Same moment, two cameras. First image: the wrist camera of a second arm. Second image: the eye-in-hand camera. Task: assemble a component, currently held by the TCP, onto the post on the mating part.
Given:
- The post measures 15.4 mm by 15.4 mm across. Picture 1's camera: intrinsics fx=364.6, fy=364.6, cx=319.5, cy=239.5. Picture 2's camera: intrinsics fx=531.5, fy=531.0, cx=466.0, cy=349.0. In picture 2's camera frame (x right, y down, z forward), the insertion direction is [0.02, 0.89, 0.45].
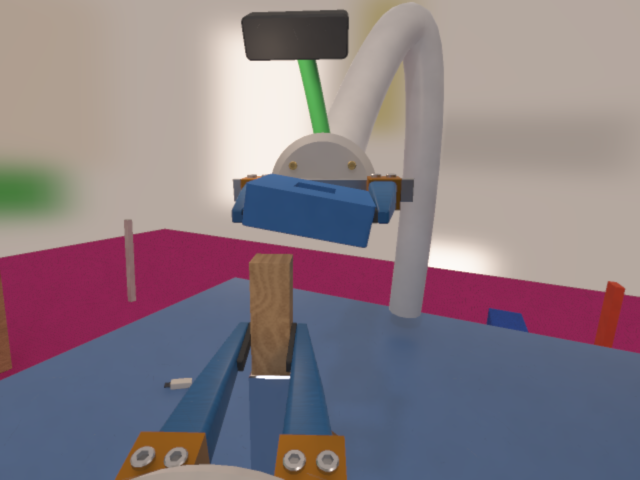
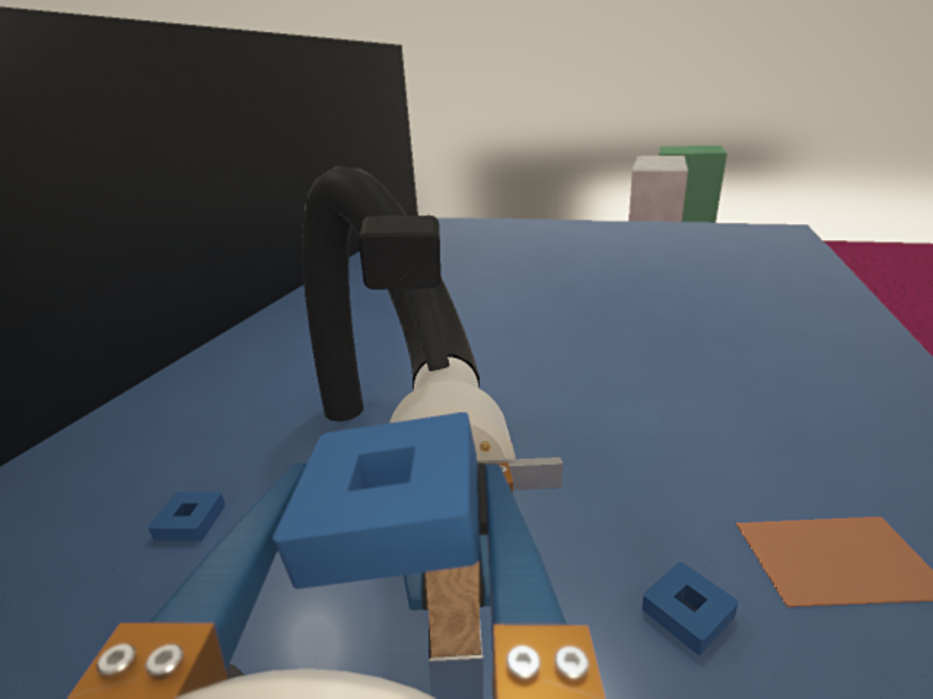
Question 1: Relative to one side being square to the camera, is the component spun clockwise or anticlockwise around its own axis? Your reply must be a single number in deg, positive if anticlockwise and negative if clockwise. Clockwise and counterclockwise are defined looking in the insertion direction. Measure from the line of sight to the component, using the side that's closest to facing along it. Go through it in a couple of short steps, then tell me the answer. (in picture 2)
Across its leading end, its midline runs from (315, 524) to (478, 501)
Square to the camera, that would run from (312, 541) to (474, 485)
So it's rolled about 18° clockwise
=> -18
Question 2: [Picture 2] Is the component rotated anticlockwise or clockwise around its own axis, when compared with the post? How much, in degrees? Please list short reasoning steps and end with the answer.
Across its leading end, its midline runs from (315, 524) to (478, 501)
Matched to the post, that would run from (314, 527) to (478, 498)
So it's rolled about 3° clockwise
=> Clockwise, 3 degrees
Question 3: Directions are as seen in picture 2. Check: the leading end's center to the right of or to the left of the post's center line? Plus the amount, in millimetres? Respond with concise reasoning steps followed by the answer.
Leading end at (396, 512), post at (450, 529)
Gap along the axis ≈ 13.3 mm
Pushed straight on, it lands at (399, 548)
Its miss has a component of 52.3 px to the left
Scale that way ≈ 3.49 px/mm
Offset = 52.3 / 3.49 = 15.0 mm
=> Left, 15.0 mm
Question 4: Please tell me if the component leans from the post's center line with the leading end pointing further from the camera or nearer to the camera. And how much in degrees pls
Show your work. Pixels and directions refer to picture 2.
Leading end at (396, 512)
10 mm back along its center line: (387, 483)
If it were straight, that would be at (393, 484)
The difference has a component of 2.0 px further from the camera
At about 2.54 px/mm, that's 2.0 / 2.54 = 0.8 mm
Its tail end leans asin(0.8 / 10) = 5° that way, so its leading end points nearer to the camera
=> Nearer, 5 degrees
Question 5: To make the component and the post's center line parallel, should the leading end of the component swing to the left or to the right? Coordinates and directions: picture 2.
Left
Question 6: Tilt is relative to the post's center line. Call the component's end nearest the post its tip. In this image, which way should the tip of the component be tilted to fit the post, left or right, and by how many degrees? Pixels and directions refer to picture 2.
Left, 9 degrees
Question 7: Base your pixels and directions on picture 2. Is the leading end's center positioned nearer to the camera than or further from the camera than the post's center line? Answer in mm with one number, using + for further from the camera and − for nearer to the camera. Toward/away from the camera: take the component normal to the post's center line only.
-5.1
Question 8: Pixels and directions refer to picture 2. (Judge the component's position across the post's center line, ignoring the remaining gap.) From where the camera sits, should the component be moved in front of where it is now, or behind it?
behind
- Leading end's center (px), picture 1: (309, 223)
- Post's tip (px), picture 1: (272, 258)
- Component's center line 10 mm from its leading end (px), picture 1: (313, 199)
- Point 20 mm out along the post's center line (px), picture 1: (271, 208)
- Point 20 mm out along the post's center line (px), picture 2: (448, 476)
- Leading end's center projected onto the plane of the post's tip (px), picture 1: (309, 255)
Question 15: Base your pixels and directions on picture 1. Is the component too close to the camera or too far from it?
Too far
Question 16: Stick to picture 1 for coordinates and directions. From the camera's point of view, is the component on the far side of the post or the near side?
The far side
